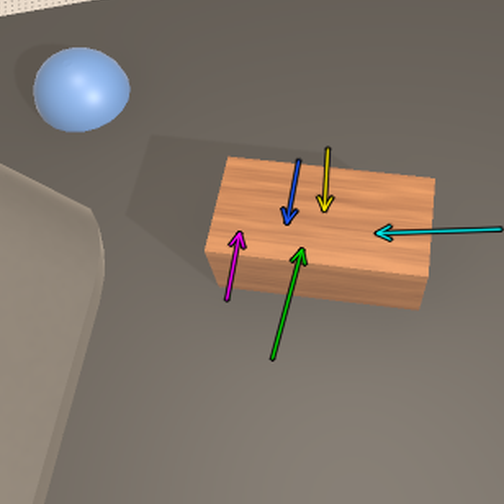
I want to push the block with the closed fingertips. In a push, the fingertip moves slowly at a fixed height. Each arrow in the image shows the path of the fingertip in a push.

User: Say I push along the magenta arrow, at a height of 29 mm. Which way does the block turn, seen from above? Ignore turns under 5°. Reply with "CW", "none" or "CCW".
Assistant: CW

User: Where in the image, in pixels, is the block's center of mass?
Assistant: (324, 234)

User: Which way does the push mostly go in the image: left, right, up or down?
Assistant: up

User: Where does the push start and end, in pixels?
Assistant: From (226, 299) to (239, 233)
